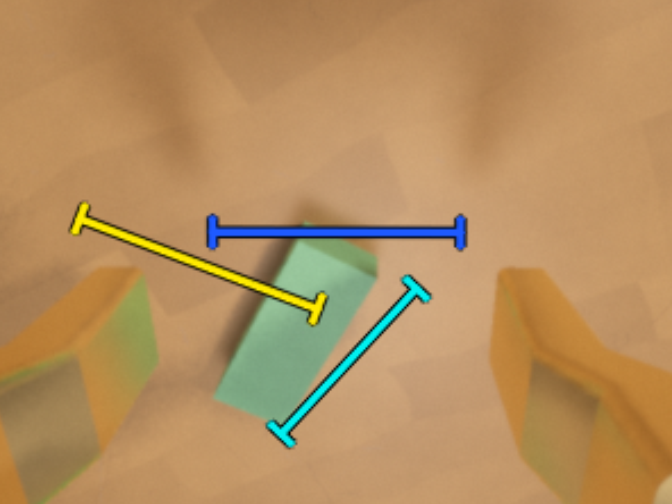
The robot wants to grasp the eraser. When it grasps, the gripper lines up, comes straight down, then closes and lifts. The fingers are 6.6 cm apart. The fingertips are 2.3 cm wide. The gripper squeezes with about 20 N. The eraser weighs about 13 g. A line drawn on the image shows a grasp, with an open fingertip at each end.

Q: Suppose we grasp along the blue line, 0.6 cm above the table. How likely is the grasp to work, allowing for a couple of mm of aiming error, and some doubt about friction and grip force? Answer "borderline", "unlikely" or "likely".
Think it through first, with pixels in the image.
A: Open fingertips: (212, 231) and (460, 232)
Way in: clear.
The fingers overlap it by 0.7 cm from their tips.
They only catch its edge, so the first finger pushes it aside.
Answer: unlikely
